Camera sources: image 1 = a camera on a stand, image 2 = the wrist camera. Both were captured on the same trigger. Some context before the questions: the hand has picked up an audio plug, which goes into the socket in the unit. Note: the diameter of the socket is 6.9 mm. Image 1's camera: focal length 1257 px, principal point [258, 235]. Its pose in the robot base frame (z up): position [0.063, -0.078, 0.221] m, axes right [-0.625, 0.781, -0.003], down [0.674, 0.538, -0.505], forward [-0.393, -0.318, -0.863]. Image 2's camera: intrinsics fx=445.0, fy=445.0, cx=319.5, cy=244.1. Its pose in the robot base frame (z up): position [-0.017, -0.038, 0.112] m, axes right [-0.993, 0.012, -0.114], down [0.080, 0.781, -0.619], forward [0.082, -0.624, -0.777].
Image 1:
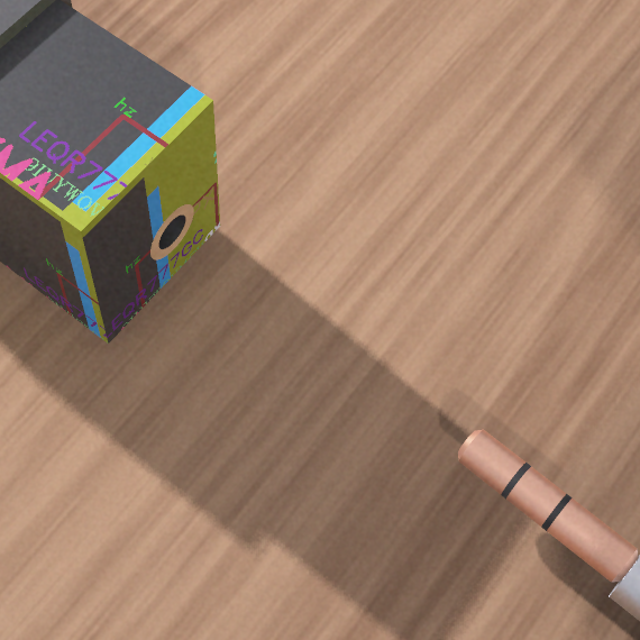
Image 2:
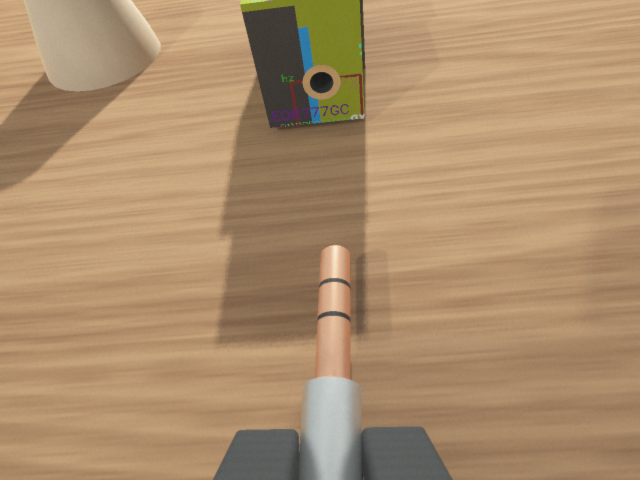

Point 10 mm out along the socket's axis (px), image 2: [322, 102]
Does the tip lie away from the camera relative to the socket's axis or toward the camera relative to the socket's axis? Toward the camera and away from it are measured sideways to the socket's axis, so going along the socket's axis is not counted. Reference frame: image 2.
Away
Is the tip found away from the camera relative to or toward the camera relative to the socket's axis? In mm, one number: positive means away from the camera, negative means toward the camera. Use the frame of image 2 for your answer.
4
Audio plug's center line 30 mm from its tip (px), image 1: [629, 569]
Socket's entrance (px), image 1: [172, 232]
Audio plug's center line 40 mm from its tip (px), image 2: [330, 449]
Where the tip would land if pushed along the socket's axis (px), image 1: [180, 239]
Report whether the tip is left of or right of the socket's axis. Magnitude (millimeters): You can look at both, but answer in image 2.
Right, 2 mm
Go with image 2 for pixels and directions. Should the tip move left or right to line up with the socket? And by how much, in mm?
Left, 2 mm
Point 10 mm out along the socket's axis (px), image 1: [218, 264]
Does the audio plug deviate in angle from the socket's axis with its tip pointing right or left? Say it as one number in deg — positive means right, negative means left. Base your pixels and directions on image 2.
3
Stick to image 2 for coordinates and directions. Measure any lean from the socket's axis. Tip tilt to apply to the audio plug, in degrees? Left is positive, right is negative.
+3°
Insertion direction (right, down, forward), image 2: [-0.01, -0.78, 0.62]
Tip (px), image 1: [466, 441]
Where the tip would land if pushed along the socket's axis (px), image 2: [328, 95]
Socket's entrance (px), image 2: [321, 82]
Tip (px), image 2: [335, 251]
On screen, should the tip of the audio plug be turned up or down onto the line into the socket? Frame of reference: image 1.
down
